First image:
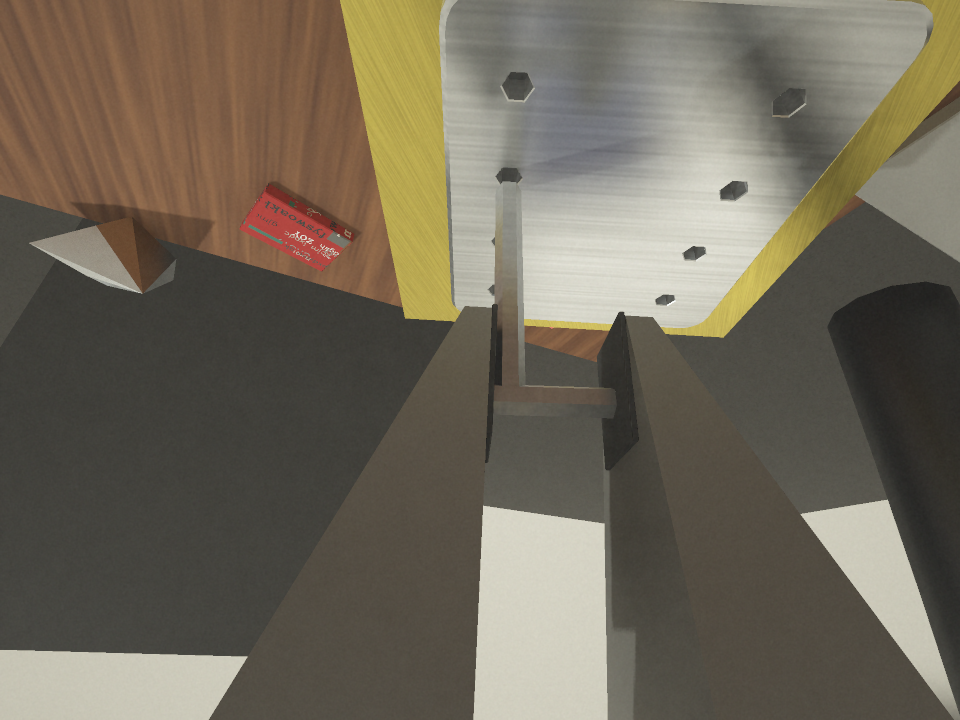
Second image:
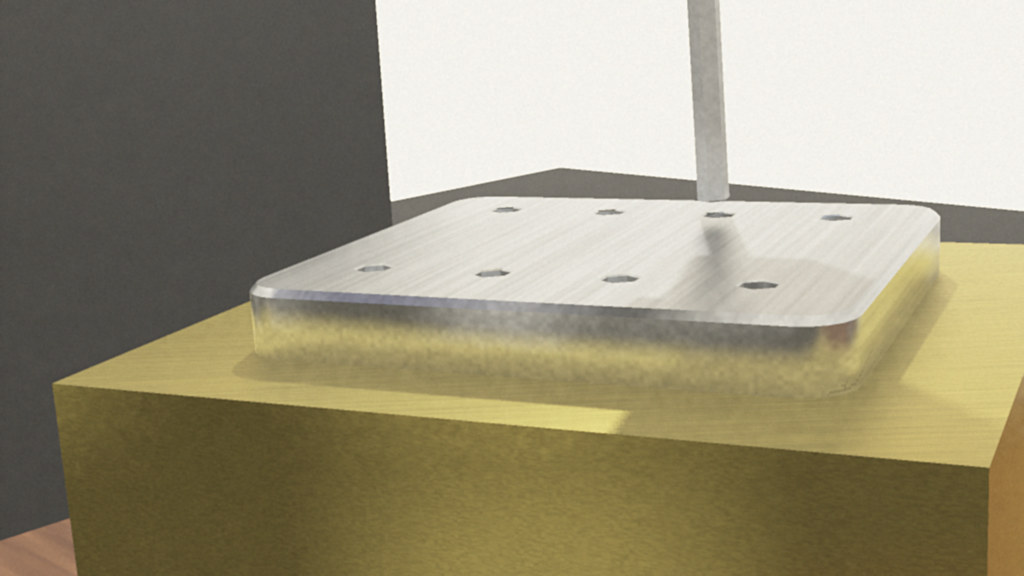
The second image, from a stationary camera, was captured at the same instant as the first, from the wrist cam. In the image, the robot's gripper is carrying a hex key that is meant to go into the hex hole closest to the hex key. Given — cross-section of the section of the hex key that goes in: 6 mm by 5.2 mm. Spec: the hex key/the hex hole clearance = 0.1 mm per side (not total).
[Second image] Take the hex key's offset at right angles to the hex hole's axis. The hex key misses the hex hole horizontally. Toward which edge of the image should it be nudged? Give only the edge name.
right
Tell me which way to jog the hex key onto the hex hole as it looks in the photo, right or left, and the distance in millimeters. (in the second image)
Right, 1 millimeter
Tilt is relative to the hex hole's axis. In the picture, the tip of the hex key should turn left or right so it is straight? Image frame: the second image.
left
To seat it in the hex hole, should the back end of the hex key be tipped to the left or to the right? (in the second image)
right
